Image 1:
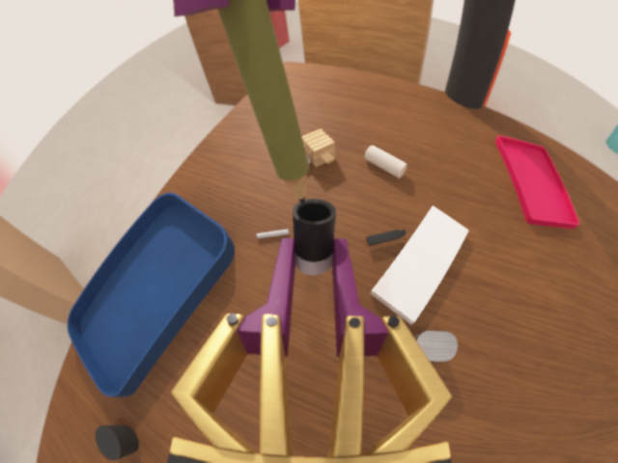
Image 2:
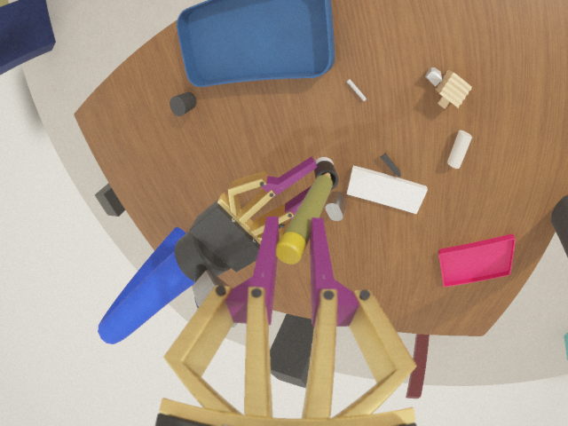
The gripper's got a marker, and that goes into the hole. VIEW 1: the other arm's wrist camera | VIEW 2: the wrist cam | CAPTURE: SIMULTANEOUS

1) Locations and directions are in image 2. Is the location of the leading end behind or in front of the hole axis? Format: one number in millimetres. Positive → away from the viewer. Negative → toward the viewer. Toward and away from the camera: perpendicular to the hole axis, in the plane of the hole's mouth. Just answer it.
-7.0
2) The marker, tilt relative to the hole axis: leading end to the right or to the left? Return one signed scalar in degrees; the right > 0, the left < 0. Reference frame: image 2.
+16
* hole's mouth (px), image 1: (314, 210)
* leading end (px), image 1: (303, 203)
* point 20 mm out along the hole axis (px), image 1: (314, 174)
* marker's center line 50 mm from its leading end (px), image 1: (276, 116)
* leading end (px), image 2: (328, 173)
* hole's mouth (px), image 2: (327, 180)
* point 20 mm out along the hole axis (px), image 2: (329, 190)
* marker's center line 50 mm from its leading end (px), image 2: (316, 198)
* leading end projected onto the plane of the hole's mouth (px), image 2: (328, 172)
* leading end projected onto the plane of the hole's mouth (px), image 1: (303, 204)
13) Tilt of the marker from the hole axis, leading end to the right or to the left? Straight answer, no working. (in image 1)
right
